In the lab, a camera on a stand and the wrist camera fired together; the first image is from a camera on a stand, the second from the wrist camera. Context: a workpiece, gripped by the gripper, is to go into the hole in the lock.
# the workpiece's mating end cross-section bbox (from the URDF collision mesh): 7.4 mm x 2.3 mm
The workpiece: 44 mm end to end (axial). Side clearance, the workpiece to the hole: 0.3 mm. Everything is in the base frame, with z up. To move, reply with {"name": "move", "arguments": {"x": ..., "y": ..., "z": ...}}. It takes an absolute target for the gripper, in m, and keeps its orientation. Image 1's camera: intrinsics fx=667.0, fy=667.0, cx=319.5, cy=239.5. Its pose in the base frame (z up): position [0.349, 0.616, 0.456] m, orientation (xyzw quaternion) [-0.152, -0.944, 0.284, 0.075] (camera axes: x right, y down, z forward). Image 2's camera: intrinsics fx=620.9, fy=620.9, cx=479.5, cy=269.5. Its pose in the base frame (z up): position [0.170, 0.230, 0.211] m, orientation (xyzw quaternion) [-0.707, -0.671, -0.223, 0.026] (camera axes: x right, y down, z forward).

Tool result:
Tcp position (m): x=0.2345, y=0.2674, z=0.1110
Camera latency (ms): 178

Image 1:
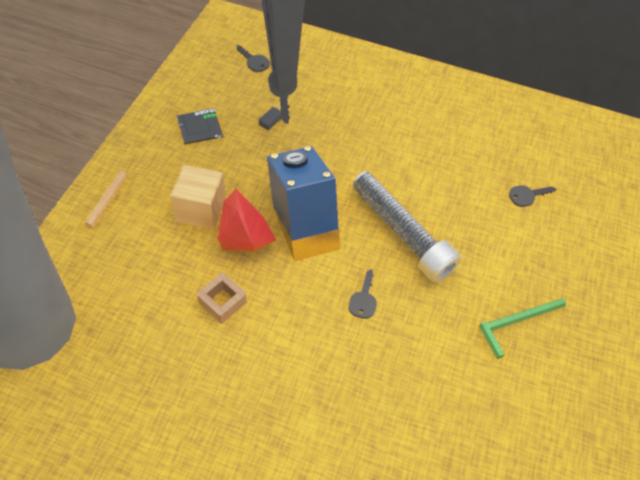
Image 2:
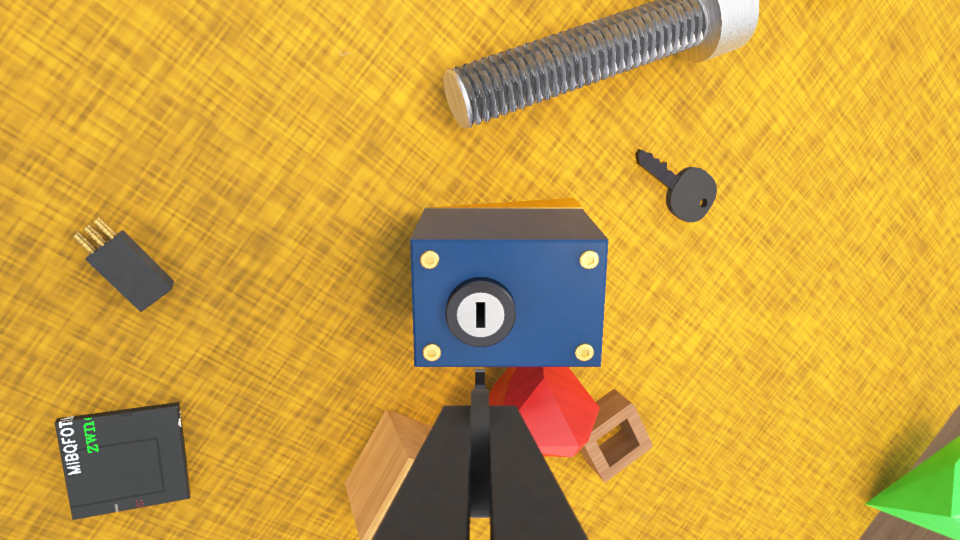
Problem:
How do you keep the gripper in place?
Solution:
{"name": "move", "arguments": {"x": 0.2345, "y": 0.2674, "z": 0.1110}}
